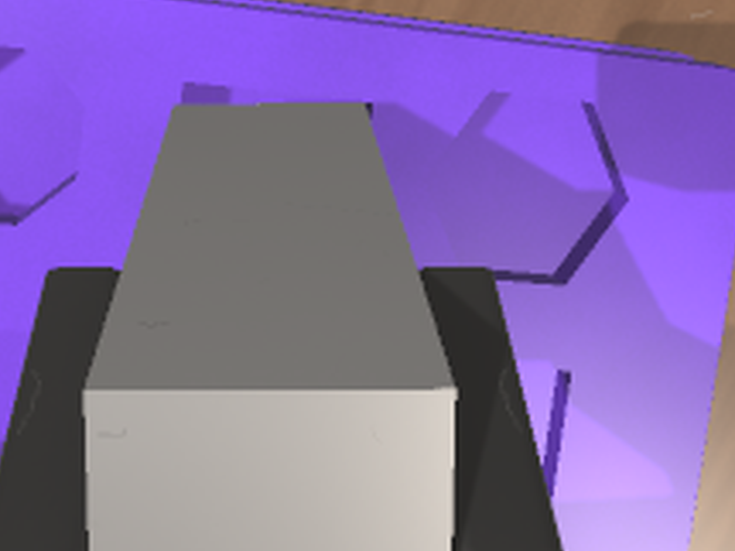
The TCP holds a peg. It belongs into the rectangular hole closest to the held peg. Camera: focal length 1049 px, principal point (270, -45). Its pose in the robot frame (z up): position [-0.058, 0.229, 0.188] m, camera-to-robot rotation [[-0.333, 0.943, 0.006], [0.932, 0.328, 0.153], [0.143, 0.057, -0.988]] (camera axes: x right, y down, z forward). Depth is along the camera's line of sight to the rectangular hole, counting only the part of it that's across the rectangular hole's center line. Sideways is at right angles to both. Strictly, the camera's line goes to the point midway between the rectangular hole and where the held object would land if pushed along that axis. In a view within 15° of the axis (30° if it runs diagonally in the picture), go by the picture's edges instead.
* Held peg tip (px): (269, 169)
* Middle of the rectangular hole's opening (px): (269, 163)
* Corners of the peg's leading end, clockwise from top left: (173, 103), (364, 103), (363, 233), (175, 233)
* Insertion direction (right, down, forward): [-0.14, -0.06, 0.99]
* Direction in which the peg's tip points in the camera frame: [0.00, -0.14, 0.99]
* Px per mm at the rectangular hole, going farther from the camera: 6.0
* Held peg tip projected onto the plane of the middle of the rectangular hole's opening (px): (260, 152)
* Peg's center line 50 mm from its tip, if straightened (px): (336, 291)

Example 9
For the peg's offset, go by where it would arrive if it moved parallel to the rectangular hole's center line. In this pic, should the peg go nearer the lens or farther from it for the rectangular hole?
Farther

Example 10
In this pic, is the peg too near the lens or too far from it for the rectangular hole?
Too near

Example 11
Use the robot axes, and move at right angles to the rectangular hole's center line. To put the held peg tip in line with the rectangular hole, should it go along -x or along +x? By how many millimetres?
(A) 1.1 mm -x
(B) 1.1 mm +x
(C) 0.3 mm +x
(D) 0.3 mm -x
B

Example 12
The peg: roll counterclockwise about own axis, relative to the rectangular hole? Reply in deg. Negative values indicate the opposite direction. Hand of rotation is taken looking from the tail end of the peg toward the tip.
8

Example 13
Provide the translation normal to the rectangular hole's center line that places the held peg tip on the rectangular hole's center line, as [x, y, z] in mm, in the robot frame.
[1.1, 2.1, 0.0]

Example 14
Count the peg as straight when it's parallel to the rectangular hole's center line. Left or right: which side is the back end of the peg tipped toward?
Left

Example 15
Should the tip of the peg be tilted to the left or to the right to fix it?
The tip should be tilted to the left.

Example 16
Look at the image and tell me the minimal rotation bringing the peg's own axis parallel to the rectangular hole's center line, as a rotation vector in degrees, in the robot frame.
[-6, -7, 0]

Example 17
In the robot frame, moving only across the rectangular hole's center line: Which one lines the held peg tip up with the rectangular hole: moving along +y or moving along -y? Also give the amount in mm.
+y, 2.1 mm

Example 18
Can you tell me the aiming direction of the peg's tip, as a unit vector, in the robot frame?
[-0.13, 0.10, -0.99]
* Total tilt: 10°
